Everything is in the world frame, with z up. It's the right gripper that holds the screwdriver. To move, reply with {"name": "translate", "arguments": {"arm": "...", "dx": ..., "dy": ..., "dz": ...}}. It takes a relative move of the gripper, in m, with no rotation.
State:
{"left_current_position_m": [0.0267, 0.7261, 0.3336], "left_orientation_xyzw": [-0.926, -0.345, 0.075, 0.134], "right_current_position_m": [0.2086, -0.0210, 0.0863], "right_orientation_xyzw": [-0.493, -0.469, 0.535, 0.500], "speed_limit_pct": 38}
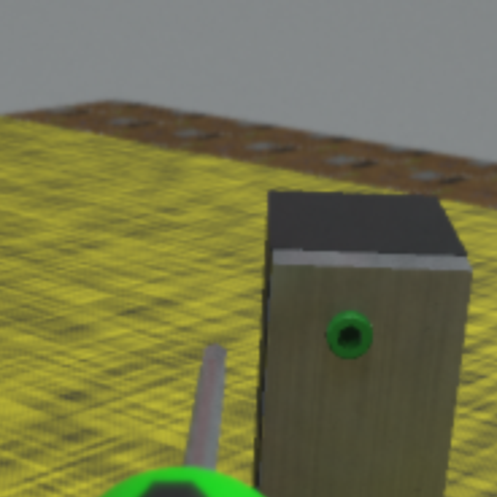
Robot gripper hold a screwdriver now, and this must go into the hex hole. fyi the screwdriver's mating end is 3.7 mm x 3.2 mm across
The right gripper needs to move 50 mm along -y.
{"name": "translate", "arguments": {"arm": "right", "dx": 0.0000, "dy": -0.0500, "dz": 0.0000}}
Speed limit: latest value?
38%
